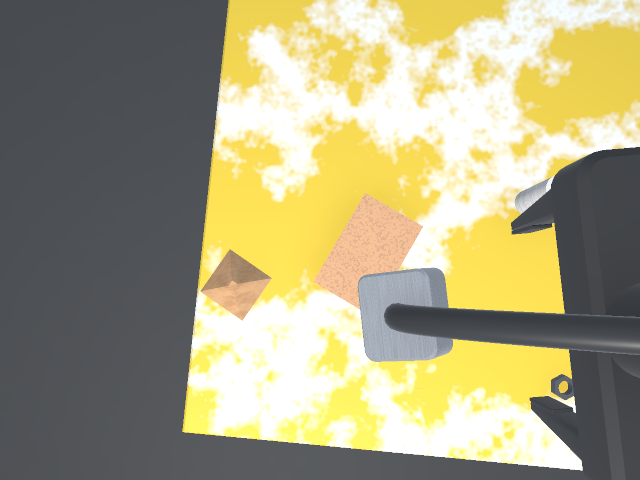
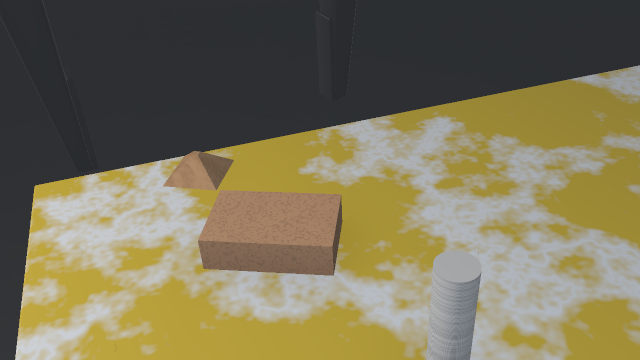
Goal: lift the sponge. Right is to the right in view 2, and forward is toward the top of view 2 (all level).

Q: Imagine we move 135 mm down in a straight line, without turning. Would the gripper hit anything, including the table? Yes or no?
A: No
